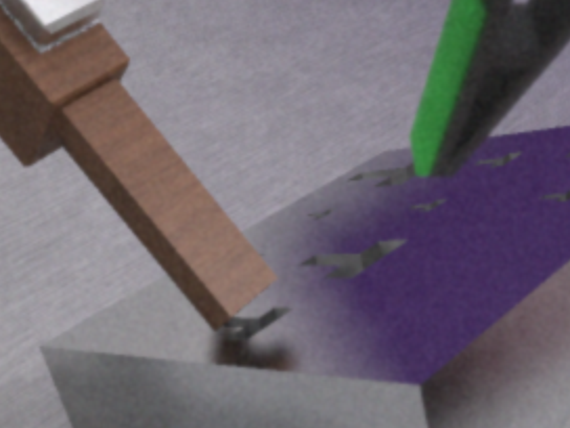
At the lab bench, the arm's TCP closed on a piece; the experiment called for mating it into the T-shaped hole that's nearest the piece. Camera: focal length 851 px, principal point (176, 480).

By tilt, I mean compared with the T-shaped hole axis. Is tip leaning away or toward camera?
toward

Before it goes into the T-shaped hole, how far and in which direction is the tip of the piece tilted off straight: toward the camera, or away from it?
19° toward the camera

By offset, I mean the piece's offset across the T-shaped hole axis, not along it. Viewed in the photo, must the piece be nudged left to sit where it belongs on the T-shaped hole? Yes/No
No

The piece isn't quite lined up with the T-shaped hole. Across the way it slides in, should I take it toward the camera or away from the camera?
away

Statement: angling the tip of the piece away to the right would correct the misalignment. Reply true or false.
false
